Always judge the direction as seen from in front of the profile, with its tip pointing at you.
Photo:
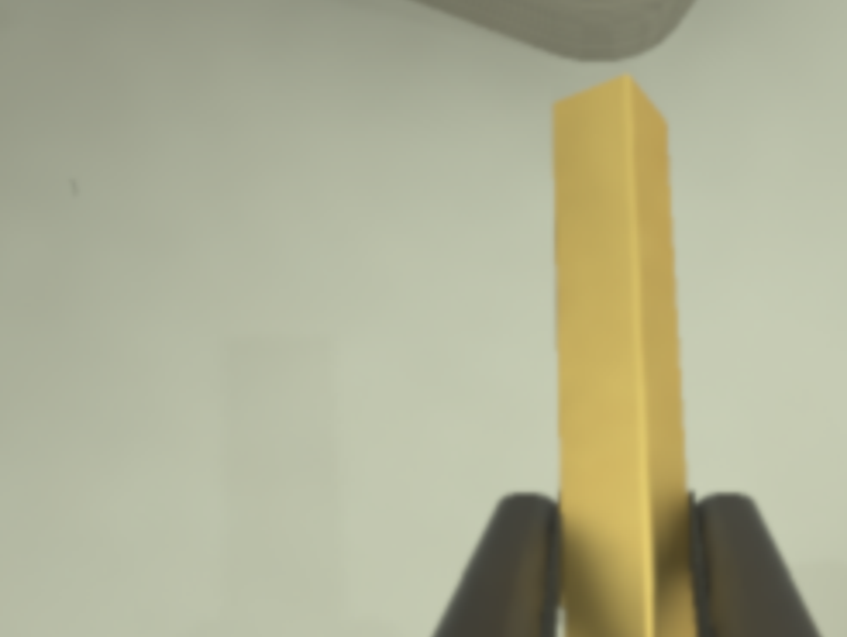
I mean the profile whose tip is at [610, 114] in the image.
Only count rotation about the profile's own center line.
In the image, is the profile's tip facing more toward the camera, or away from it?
away
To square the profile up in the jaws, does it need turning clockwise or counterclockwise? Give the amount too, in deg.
28° counterclockwise
